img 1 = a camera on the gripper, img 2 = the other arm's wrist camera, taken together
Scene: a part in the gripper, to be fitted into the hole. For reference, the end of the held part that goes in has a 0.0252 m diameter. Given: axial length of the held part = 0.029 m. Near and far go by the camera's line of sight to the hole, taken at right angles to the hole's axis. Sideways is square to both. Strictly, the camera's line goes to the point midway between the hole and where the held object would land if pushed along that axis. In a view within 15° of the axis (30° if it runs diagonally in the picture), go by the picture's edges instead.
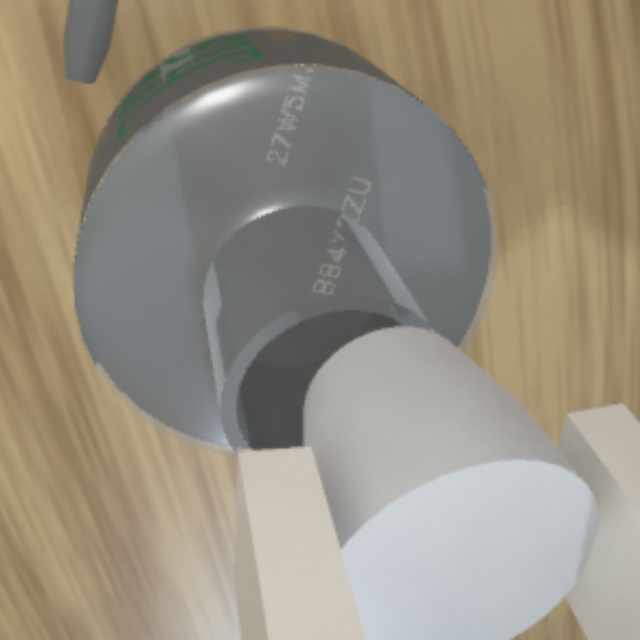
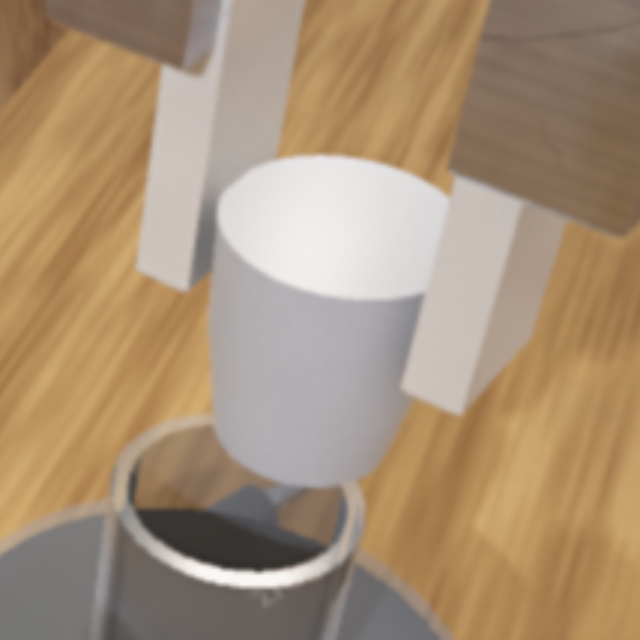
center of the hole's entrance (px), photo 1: [336, 399]
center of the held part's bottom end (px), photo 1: [387, 401]
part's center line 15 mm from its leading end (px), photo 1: [423, 481]
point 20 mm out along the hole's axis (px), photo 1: [373, 499]
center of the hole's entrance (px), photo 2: [236, 495]
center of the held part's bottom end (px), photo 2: [300, 428]
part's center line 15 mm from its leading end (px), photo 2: [321, 327]
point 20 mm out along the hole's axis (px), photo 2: [261, 365]
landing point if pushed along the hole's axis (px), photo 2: [287, 486]
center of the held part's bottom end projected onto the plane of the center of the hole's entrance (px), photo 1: [368, 361]

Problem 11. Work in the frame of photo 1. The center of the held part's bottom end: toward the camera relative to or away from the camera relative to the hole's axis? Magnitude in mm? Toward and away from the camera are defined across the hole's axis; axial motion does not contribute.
3.5 mm toward

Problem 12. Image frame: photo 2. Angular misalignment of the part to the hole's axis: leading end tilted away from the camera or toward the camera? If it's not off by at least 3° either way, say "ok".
ok

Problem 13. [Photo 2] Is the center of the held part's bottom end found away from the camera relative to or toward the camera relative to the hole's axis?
away

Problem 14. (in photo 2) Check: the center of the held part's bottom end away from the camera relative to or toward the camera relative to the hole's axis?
away
